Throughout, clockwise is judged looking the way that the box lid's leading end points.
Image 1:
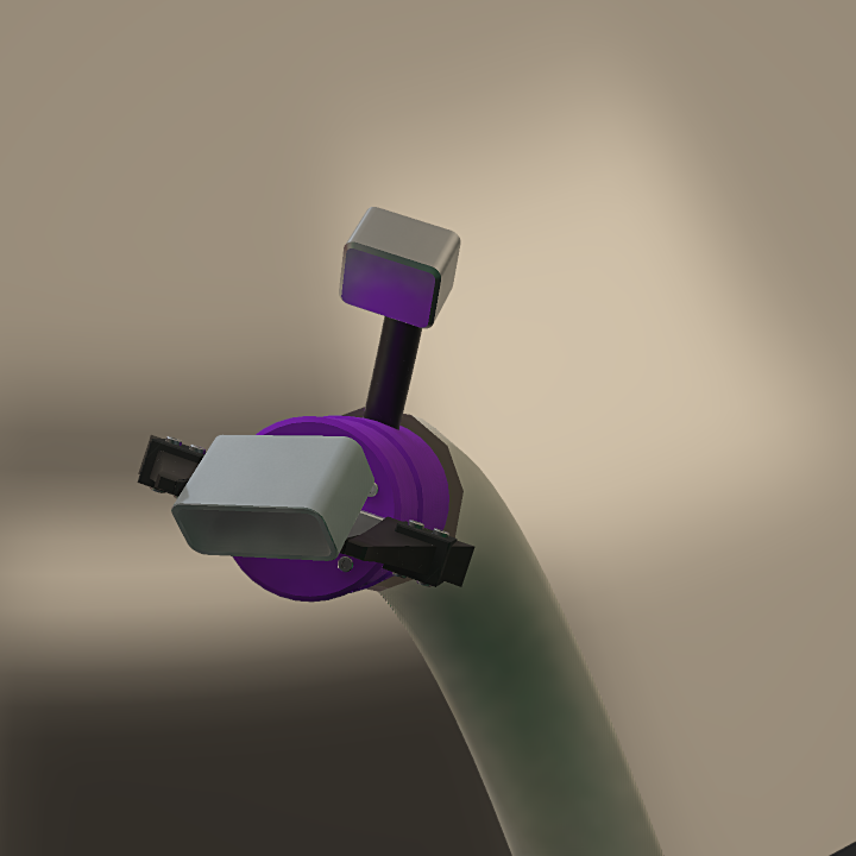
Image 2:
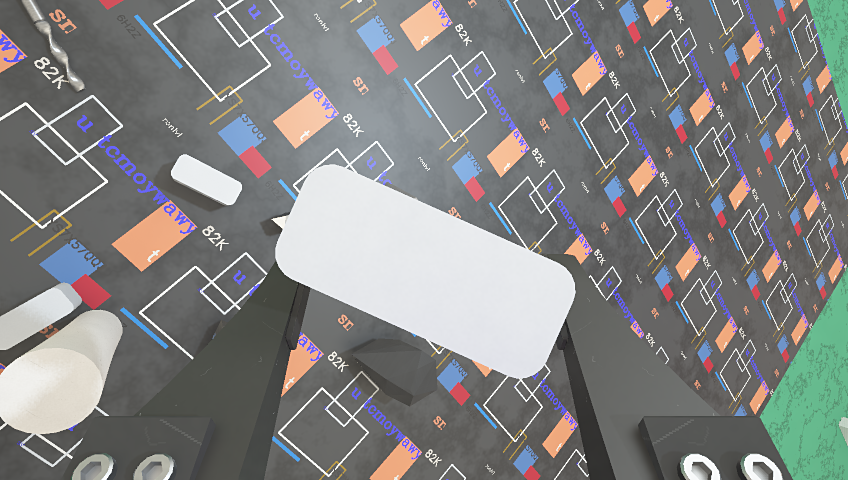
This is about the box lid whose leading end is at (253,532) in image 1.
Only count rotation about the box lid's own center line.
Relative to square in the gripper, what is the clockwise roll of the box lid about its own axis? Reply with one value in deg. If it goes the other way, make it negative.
24
